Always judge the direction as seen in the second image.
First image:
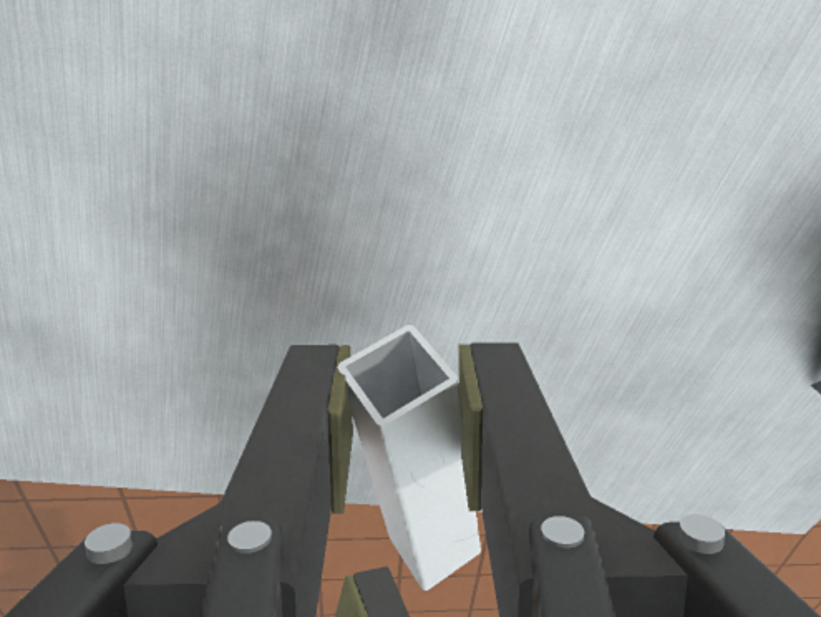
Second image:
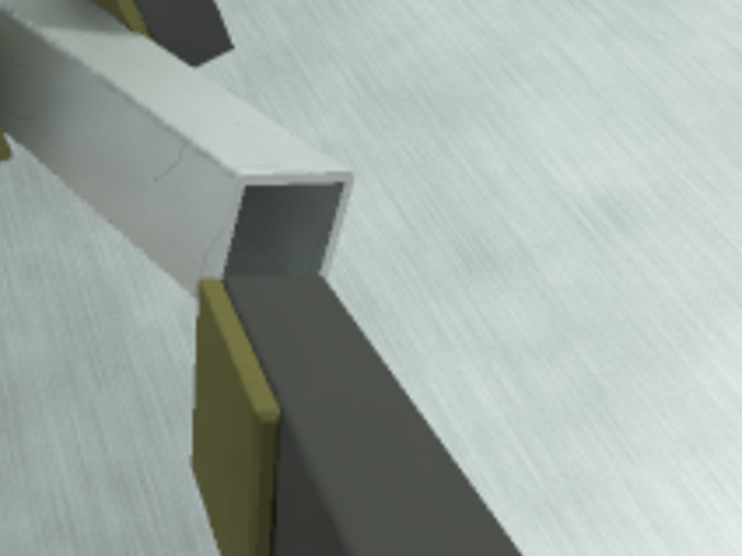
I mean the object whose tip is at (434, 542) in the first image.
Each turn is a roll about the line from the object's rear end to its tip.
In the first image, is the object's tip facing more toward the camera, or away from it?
Away
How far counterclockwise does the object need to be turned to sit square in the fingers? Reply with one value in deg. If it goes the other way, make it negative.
31
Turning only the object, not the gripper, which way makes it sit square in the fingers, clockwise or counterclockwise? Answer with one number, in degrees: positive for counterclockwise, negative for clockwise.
31
